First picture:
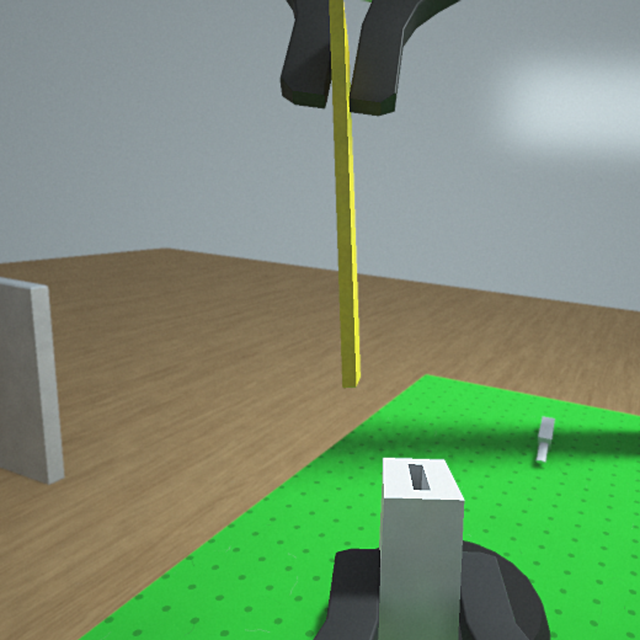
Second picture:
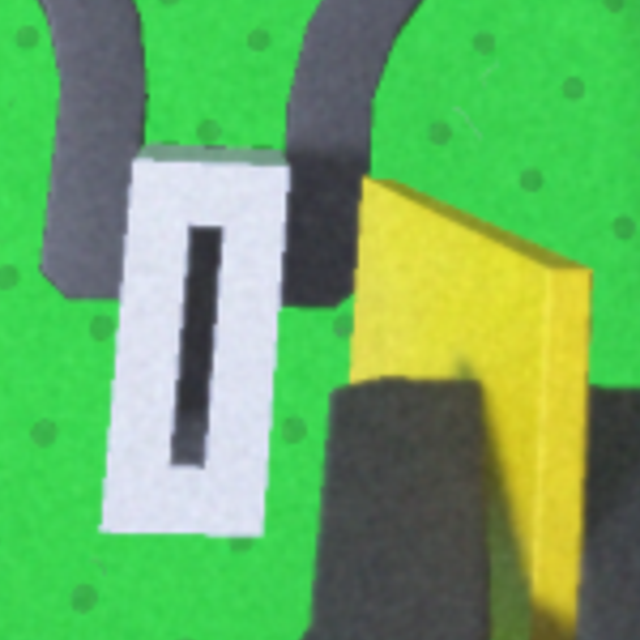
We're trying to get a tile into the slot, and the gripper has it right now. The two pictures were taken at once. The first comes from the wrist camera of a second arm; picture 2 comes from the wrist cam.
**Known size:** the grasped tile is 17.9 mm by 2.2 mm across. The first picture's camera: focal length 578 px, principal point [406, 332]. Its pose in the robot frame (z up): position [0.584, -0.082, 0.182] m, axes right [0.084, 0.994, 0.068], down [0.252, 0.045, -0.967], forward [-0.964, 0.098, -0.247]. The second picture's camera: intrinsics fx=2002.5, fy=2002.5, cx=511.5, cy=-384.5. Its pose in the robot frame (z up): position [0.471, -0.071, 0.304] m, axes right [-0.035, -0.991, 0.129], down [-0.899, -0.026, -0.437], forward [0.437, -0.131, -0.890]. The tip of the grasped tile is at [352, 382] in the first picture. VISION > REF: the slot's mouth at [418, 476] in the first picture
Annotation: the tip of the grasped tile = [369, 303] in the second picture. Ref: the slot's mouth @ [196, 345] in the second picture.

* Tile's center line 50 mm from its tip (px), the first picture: [342, 87]
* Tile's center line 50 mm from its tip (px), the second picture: [513, 433]
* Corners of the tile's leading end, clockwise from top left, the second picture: [362, 177], [391, 178], [376, 432], [346, 432]
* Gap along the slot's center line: 17 mm
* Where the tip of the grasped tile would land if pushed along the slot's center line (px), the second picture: [356, 276]
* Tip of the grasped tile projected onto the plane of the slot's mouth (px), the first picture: [347, 482]
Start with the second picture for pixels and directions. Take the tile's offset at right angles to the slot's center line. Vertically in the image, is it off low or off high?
High
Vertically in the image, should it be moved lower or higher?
Lower
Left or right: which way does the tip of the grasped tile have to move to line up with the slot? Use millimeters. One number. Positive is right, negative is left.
-13
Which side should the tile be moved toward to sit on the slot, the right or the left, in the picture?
left
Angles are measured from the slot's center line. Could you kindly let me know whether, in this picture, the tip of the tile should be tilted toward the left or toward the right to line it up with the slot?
The tip should be tilted toward the right.
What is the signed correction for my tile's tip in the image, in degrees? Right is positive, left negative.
5°
